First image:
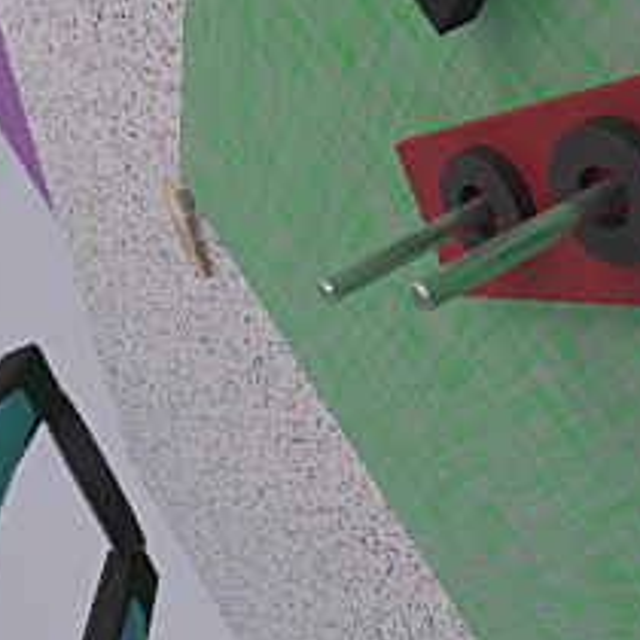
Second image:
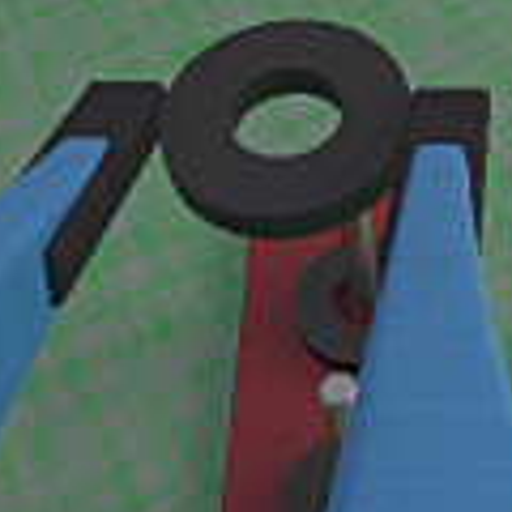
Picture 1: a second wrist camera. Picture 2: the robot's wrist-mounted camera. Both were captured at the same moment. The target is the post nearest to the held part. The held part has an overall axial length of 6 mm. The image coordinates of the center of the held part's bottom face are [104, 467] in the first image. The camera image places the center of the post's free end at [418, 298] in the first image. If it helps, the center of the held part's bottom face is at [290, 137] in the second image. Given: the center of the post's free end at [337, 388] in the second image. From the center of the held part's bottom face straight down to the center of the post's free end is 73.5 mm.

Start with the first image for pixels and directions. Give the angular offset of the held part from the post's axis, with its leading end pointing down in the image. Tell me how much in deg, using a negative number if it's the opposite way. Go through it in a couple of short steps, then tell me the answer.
Leading end at [104, 467]
10 mm back along its center line: [56, 493]
If it were straight, that would be at [56, 493]
The difference has a component of 0.0 px up in the image
At about 5.34 px/mm, that's 0.0 / 5.34 = 0.0 mm
Its rear end leans asin(0.0 / 10) = 0° that way
So: 0
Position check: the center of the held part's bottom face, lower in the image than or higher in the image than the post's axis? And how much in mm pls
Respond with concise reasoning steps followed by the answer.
Leading end at [104, 467], post at [418, 298]
Gap along the axis ≈ 73.5 mm
Pushed straight on, it lands at [418, 295]
Its miss has a component of 2.6 px up in the image
Scale that way ≈ 4.79 px/mm
Offset = 2.6 / 4.79 = 0.5 mm
So: Higher, 0.5 mm
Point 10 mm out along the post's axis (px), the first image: [379, 320]
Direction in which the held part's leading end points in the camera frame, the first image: [0.85, -0.47, 0.23]
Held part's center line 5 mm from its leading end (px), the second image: [286, 114]
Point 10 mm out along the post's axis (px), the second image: [331, 361]
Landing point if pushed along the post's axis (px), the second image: [341, 390]
